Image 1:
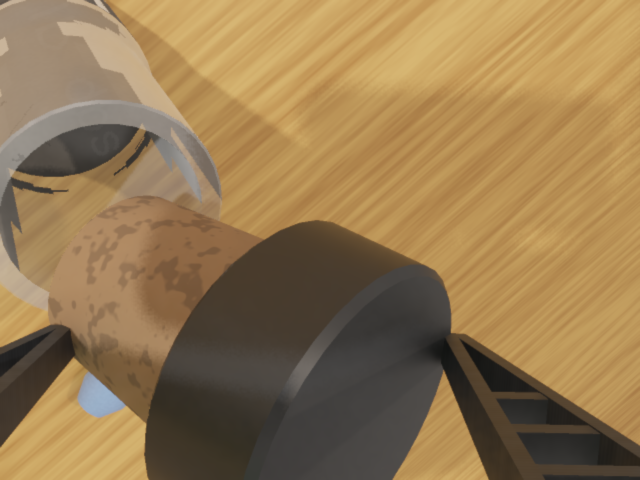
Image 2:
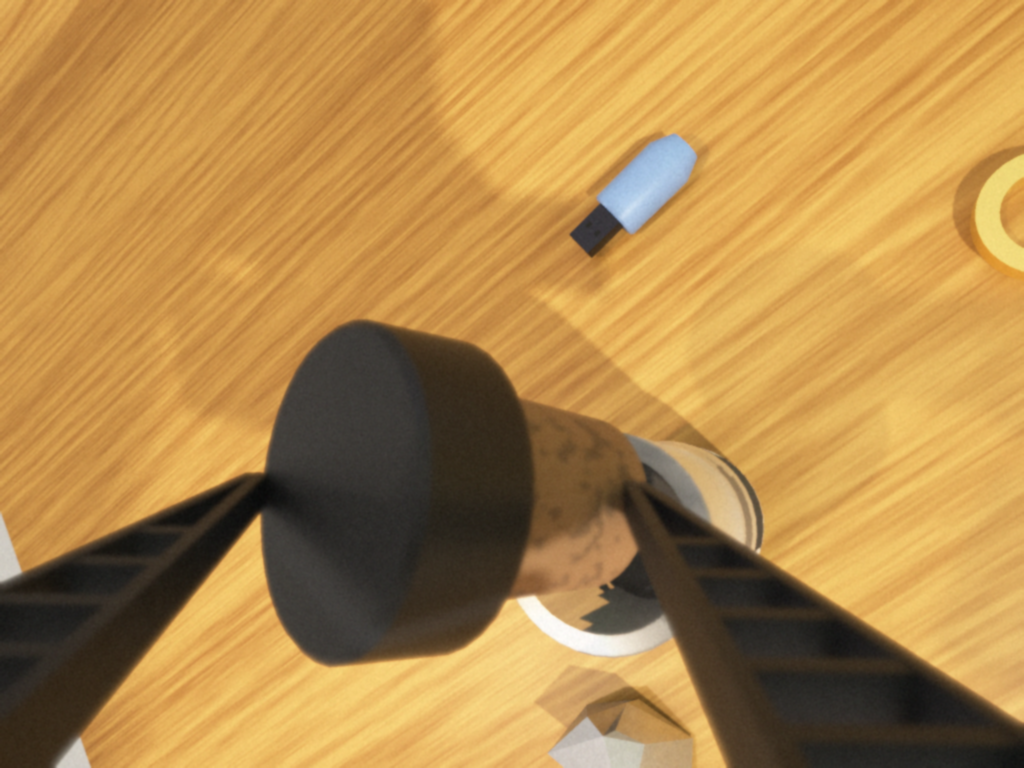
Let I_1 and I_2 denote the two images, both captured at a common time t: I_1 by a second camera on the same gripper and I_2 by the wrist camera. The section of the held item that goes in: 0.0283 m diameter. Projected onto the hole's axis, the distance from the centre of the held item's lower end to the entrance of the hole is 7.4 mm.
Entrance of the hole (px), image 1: [105, 217]
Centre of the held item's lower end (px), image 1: [126, 278]
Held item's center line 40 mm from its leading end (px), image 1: [348, 417]
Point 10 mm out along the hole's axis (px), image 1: [119, 250]
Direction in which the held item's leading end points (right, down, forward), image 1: [-0.77, -0.37, 0.51]
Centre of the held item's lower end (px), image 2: [582, 501]
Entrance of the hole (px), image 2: [600, 541]
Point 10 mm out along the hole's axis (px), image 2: [581, 546]
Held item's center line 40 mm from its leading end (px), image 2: [343, 486]
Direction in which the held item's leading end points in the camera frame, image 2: [0.76, 0.15, 0.63]
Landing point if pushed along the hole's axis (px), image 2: [595, 500]
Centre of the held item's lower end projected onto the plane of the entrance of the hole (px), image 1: [116, 253]
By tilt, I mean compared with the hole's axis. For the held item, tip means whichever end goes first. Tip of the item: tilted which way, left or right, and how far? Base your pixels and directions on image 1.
26° to the left
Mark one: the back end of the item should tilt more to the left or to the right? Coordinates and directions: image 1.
left
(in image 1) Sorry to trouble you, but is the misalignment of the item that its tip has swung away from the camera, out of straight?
No
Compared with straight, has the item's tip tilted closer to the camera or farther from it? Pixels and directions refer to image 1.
Closer to the camera.
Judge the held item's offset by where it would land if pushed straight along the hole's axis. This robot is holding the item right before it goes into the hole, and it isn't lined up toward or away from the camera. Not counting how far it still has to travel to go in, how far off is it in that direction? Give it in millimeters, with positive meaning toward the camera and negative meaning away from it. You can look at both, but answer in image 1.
-6.4 mm
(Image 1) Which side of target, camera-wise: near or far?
Far.
